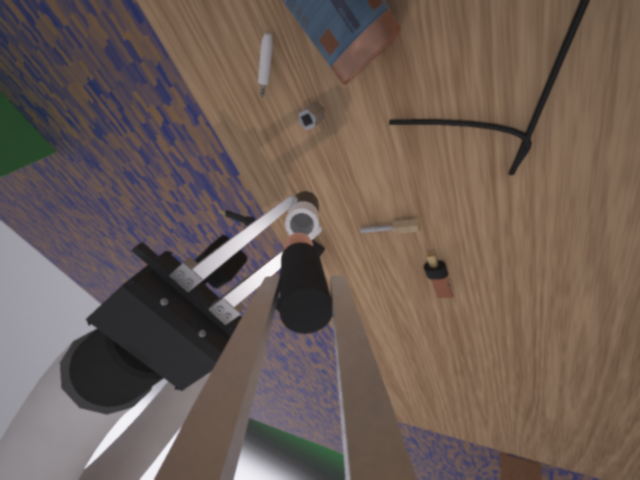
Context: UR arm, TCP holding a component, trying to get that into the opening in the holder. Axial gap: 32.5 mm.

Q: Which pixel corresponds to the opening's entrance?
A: (301, 224)

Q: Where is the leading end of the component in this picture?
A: (298, 245)

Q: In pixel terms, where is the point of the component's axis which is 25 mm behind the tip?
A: (301, 270)

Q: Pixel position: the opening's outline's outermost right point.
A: (313, 226)

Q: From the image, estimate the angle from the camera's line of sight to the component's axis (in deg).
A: 23

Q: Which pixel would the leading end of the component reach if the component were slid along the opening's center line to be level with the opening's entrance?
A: (302, 224)

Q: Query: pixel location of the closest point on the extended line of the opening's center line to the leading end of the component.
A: (298, 245)

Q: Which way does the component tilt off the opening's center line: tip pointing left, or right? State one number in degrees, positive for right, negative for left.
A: -7

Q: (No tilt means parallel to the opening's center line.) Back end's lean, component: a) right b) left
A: a

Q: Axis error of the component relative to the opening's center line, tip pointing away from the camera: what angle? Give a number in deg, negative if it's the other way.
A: 0
